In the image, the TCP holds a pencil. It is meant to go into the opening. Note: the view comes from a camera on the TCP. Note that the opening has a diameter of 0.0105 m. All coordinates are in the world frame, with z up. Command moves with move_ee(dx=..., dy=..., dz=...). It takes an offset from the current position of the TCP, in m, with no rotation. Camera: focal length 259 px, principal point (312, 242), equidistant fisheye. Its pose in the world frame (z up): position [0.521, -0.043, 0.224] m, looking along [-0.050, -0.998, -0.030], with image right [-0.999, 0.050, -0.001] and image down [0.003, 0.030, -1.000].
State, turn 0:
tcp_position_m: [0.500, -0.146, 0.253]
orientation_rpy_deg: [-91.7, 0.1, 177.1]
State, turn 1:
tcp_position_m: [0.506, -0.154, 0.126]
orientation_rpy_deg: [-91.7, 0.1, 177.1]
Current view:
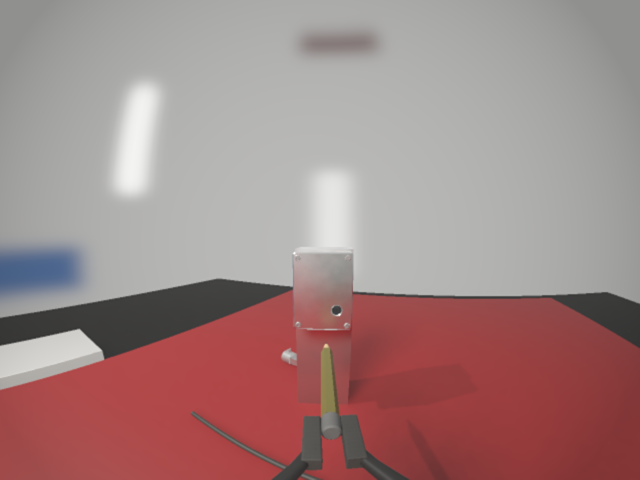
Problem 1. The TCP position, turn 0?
[0.500, -0.146, 0.253]
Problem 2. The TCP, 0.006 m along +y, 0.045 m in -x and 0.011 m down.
move_ee(dx=-0.045, dy=0.006, dz=-0.011)
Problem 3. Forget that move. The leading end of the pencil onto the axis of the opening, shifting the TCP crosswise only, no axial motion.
move_ee(dx=-0.009, dy=0.001, dz=0.028)
